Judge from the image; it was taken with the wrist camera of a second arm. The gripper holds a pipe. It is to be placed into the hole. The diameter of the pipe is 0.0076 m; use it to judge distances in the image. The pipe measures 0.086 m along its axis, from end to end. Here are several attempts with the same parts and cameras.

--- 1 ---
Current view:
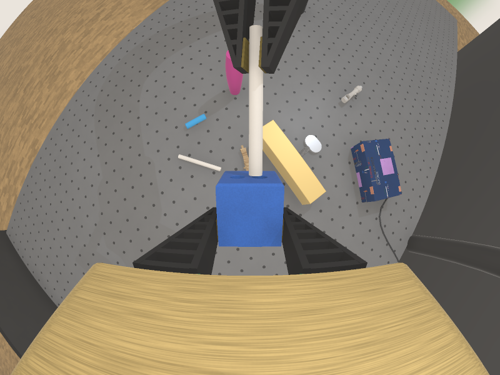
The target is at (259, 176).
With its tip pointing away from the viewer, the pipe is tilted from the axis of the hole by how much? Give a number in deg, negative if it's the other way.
0.3

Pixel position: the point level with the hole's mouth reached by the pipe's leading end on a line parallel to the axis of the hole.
(255, 176)

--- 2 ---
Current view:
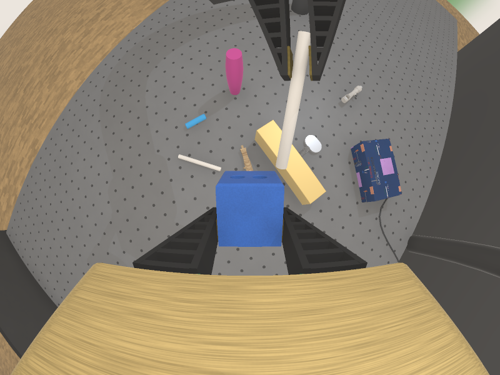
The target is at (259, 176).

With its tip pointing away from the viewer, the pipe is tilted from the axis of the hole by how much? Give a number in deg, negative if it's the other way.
18.4

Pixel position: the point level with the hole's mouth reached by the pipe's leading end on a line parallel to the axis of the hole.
(281, 170)

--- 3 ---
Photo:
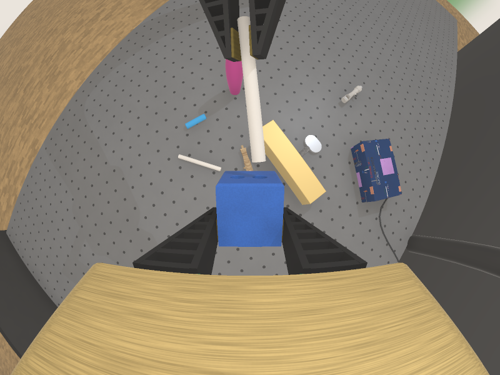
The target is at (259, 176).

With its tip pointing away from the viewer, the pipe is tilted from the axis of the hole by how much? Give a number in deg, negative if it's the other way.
-2.7

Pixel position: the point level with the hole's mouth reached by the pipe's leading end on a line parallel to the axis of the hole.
(258, 177)

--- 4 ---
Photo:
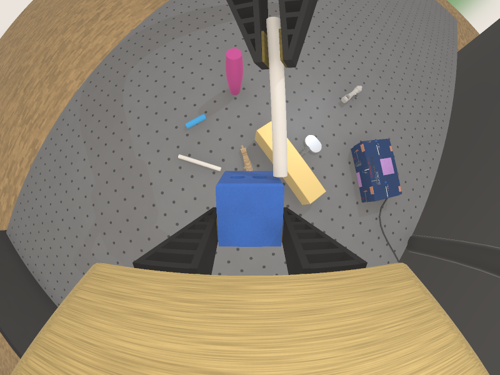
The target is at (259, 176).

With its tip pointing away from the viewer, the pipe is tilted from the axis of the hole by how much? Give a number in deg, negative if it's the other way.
1.9

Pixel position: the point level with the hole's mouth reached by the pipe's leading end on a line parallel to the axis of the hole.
(280, 179)

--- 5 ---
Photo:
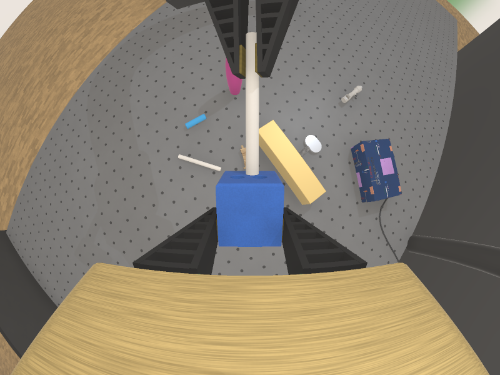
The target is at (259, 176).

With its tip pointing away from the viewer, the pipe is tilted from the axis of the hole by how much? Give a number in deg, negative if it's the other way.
0.0

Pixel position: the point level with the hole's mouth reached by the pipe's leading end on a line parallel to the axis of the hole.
(252, 174)
